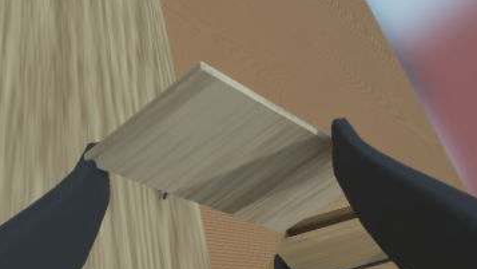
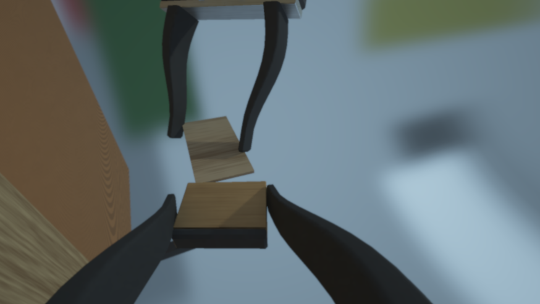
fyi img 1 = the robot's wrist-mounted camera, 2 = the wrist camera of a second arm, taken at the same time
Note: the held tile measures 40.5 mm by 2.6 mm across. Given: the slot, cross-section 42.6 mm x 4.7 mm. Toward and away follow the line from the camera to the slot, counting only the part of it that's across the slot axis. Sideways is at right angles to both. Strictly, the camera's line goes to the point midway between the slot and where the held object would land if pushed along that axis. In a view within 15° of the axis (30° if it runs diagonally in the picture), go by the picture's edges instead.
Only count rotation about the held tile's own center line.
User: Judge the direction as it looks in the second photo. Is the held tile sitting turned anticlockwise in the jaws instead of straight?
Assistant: No
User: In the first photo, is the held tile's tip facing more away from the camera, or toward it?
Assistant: Away
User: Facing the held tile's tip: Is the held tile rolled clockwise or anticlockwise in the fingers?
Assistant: Clockwise
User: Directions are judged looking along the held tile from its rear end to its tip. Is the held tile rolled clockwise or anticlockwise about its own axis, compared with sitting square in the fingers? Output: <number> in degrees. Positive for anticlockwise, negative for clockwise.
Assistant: +7
